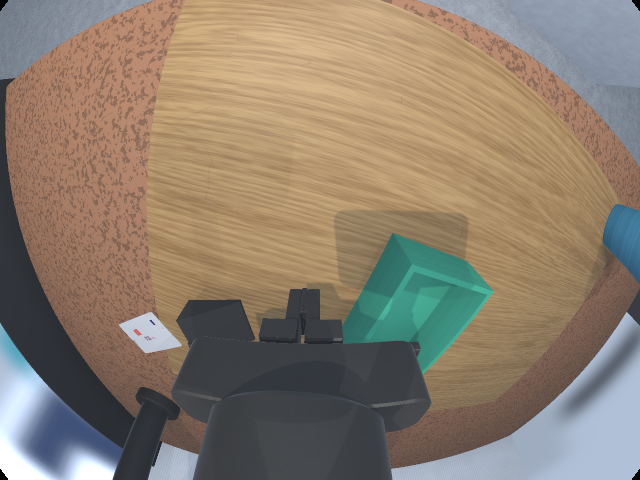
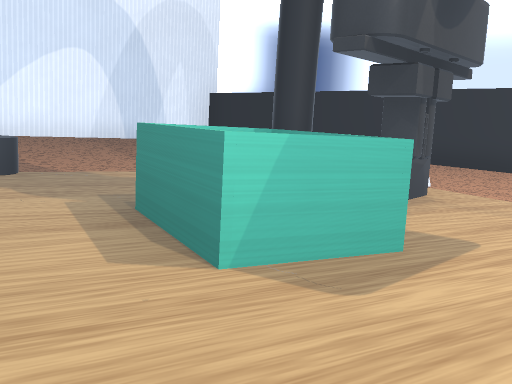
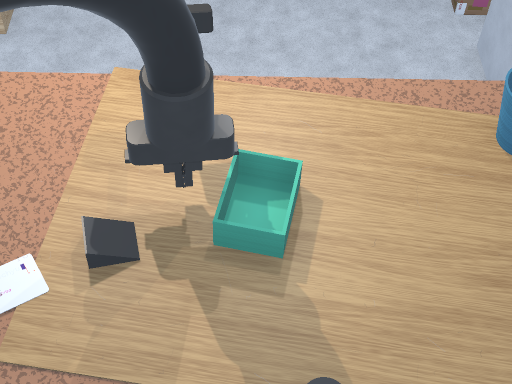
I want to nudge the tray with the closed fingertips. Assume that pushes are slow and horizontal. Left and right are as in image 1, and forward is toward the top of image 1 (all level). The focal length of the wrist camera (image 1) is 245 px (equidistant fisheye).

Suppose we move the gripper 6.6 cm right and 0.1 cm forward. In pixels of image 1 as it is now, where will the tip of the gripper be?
(404, 296)

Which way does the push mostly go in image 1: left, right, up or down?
right

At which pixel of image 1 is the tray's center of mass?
(407, 312)

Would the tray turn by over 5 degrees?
Yes

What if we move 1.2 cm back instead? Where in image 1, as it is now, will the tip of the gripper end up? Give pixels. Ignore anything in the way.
(306, 312)

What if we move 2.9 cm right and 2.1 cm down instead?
(347, 280)

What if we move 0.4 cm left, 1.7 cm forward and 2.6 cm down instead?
(301, 256)
